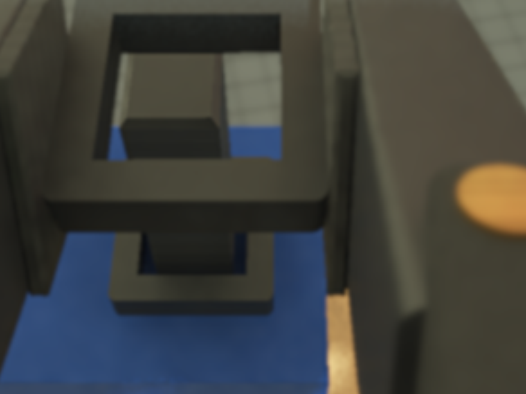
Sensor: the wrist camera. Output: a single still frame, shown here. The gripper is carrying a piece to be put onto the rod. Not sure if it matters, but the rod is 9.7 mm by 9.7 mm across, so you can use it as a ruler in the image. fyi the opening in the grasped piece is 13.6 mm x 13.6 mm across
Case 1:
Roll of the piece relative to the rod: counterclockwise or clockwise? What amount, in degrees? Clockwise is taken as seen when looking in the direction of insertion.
0°
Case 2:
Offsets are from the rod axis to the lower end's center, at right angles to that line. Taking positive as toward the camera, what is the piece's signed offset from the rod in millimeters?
+12 mm
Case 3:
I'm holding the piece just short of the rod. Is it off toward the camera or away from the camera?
It's off toward the camera.
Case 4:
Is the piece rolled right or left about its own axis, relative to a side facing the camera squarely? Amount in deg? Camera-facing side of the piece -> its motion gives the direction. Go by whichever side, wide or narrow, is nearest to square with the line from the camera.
left, 9°
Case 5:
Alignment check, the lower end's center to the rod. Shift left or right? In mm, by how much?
left, 2 mm
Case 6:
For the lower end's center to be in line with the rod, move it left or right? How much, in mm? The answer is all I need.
left, 2 mm
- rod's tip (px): [171, 82]
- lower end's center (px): [197, 120]
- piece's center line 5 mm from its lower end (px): [192, 84]
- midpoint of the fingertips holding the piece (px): [197, 78]
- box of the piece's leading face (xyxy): [54, 23, 325, 234]
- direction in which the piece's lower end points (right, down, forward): [0.00, 0.61, 0.79]
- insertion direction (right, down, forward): [0.00, 0.61, 0.80]
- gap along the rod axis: 11 mm
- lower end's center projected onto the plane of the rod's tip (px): [205, 187]
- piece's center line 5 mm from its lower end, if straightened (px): [192, 85]
